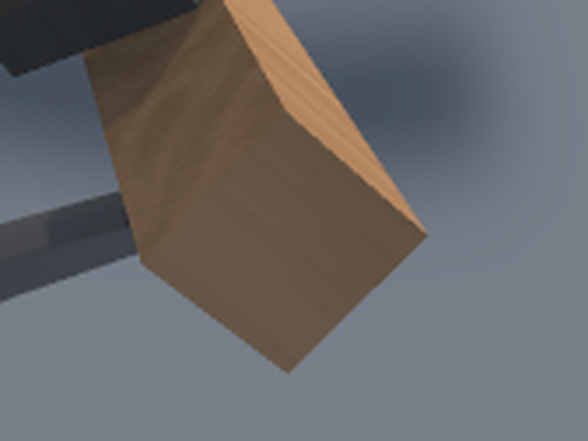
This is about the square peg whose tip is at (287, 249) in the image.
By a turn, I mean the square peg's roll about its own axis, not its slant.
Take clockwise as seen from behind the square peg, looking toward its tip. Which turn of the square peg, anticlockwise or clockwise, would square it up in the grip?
anticlockwise
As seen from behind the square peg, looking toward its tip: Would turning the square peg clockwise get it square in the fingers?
no
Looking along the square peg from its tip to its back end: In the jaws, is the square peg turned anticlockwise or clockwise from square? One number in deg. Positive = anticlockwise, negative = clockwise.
+13.7
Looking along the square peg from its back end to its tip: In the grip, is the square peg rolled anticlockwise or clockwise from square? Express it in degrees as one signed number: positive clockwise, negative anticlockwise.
+13.7
